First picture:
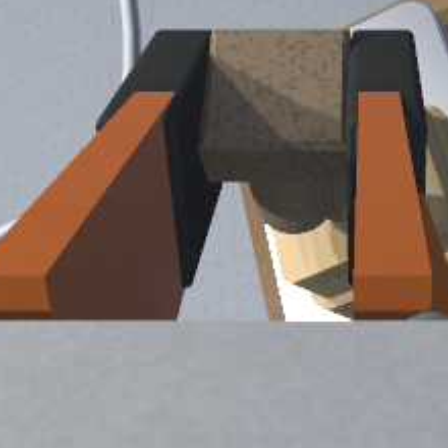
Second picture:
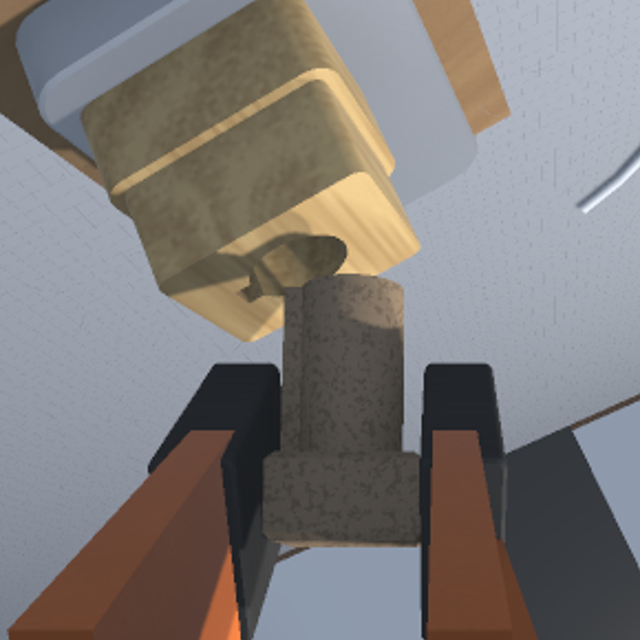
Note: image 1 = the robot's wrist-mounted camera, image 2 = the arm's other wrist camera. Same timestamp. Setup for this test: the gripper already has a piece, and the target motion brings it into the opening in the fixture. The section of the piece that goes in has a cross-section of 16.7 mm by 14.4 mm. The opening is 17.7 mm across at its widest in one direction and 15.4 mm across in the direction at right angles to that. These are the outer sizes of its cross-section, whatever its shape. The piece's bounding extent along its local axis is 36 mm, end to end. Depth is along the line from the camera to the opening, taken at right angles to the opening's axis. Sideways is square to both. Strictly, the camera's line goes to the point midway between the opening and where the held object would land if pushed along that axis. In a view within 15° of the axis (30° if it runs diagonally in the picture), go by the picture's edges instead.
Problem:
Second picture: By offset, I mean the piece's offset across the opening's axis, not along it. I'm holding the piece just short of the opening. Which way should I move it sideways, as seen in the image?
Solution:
Left.
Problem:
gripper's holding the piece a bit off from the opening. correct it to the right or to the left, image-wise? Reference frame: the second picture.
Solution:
to the left
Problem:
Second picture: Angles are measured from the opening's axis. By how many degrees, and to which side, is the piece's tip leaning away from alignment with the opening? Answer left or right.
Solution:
23 degrees, right
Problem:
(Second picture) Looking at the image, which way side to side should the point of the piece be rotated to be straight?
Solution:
Left
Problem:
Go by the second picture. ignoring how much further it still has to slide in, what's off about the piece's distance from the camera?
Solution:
it's too close
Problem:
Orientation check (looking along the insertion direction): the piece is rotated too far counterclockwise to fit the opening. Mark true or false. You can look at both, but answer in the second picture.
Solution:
False
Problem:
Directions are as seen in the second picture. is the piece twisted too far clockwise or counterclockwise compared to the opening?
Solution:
clockwise
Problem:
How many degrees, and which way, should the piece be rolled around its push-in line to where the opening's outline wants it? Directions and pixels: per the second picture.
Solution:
15° counterclockwise.
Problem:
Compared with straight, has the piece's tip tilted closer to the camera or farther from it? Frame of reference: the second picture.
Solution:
Closer to the camera.
